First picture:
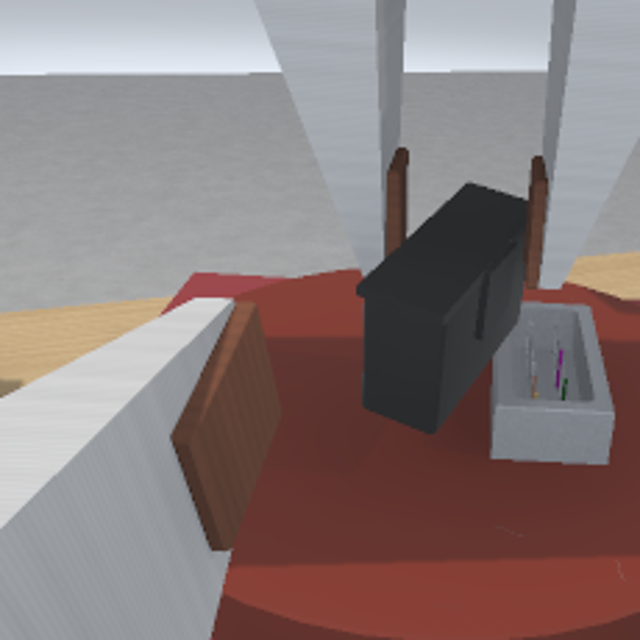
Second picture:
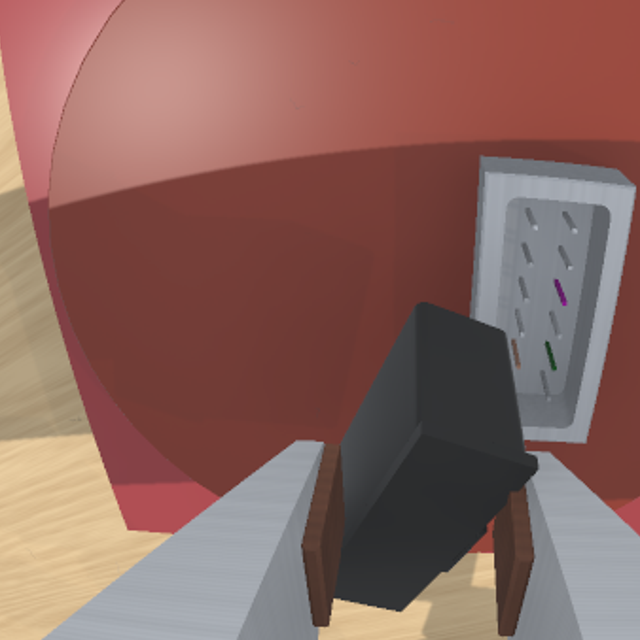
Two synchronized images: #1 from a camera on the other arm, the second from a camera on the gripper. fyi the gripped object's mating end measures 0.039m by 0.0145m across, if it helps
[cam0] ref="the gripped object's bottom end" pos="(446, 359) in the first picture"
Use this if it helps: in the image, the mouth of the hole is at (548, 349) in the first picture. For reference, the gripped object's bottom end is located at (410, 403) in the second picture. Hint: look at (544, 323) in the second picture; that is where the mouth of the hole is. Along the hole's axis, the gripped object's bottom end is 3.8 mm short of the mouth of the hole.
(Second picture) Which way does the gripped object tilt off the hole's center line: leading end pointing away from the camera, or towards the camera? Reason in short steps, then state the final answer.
If it were straight, the gripped object would be seen about 34° from end-on
It's seen about 45° from end-on
Its back end leans 45 - 34 = 11° away from the camera, so its leading end points towards the camera
So: towards
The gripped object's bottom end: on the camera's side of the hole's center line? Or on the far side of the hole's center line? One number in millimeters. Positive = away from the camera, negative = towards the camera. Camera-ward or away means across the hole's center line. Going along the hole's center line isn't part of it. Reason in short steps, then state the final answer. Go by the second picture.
The second picture: leading end at (410, 403), hole at (544, 323)
The first picture: leading end at (446, 359), hole at (548, 349)
Let g be the gap along the axis, d the offset away from the second picture's camera, and s the offset to the right in the second picture
s ≈ -22.2 mm
In the second picture it looks 6.2 mm out along the axis: 0.47 g + 0.86 d + 0.21 s = 6.2
In the first picture it looks -4.0 mm out along the axis: 0.89 g - 0.45 d + 0.12 s = -4.0
Solving: g = 3.8 mm, d = 10.5 mm
So: 10.5
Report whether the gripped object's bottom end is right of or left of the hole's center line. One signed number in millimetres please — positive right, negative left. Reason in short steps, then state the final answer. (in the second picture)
Leading end at (410, 403), hole at (544, 323)
Gap along the axis ≈ 3.8 mm
Pushed straight in, it lands at (411, 390)
Its miss has a component of 139.7 px left
Scale that way ≈ 6.28 px/mm
Offset = 139.7 / 6.28 = 22.2 mm
So: -22.2
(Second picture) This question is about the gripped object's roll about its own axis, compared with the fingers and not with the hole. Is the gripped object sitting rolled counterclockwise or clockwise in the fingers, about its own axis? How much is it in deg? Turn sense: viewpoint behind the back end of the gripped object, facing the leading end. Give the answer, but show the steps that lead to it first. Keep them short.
Across its leading end, its midline runs from (367, 390) to (450, 416)
Square in the fingers, that would run from (364, 403) to (455, 404)
So it's rolled about 23° clockwise
So: 23 degrees clockwise
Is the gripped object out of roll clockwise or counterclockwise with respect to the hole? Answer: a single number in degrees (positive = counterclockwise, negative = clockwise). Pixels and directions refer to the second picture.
-23
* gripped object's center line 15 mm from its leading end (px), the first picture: (452, 294)
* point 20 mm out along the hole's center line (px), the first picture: (558, 258)
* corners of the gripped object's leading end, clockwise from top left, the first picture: (456, 296), (520, 319), (433, 437), (358, 407)
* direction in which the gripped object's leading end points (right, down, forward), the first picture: [-0.11, 0.78, 0.62]
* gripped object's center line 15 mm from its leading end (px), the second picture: (410, 477)
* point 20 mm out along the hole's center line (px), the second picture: (565, 394)
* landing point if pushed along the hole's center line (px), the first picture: (445, 377)
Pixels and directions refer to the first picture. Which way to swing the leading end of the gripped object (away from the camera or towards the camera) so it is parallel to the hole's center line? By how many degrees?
10 degrees towards
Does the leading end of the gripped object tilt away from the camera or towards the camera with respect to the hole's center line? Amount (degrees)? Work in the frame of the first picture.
10 degrees away
